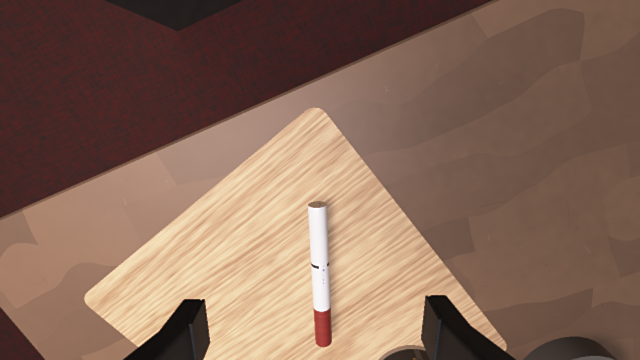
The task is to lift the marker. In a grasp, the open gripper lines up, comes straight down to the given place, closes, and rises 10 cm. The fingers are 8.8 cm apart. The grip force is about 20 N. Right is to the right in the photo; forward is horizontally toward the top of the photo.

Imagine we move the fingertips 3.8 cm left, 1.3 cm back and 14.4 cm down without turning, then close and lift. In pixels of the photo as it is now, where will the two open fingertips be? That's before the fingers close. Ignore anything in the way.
[219, 214] and [322, 213]

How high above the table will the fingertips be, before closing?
0.3 cm

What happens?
A finger hits the marker on the way in.
